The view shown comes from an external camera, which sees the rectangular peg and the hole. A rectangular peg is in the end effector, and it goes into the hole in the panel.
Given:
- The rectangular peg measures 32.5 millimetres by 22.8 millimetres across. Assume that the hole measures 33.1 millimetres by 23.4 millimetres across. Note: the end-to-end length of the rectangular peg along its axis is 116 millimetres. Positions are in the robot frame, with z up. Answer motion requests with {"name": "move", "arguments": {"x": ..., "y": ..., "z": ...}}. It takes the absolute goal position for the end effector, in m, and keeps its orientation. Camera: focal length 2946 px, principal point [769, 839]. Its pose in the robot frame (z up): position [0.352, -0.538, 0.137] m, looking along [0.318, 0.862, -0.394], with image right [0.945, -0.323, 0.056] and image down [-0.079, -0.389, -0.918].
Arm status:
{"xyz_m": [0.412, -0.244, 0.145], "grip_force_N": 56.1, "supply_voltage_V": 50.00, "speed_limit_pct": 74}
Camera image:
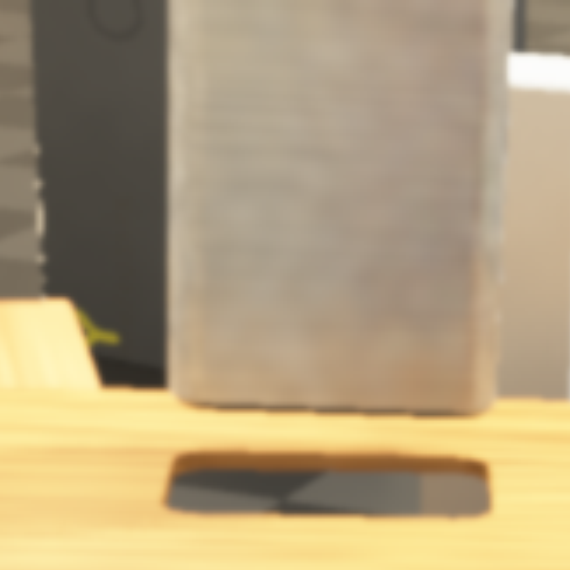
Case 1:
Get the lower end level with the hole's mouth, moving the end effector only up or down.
{"name": "move", "arguments": {"x": 0.412, "y": -0.244, "z": 0.136}}
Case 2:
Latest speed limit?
74%
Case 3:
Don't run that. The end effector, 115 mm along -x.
{"name": "move", "arguments": {"x": 0.297, "y": -0.244, "z": 0.145}}
